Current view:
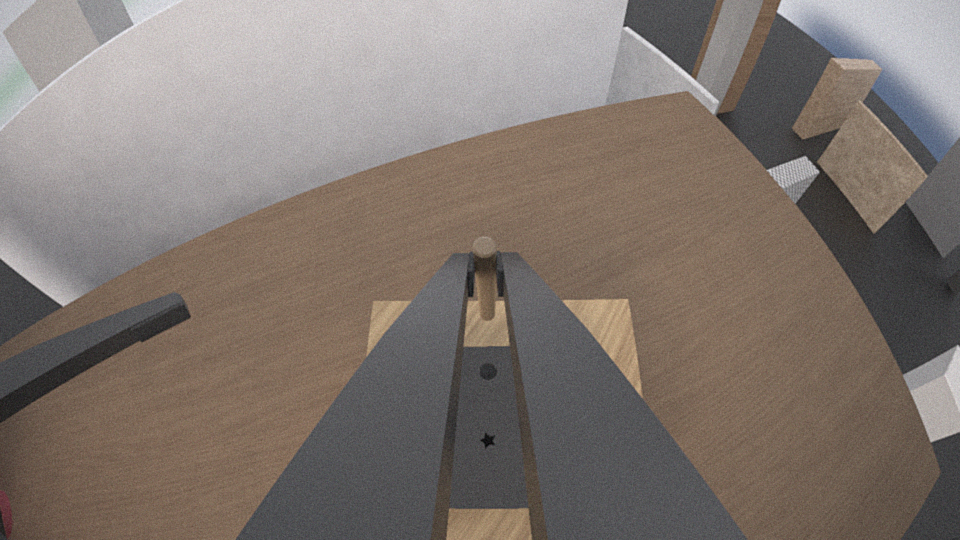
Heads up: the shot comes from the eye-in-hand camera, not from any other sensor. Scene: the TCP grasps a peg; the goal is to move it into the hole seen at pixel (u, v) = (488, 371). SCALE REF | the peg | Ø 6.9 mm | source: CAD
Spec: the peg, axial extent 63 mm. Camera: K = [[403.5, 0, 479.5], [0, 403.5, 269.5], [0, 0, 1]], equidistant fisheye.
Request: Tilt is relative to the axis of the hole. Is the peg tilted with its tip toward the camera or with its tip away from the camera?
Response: It's tilted 6° with its tip away from the camera.

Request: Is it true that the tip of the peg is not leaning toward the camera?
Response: Yes

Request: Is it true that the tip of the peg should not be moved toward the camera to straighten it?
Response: No

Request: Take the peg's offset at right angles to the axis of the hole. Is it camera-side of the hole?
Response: No.

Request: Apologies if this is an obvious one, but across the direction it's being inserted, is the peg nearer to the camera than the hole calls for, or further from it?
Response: further
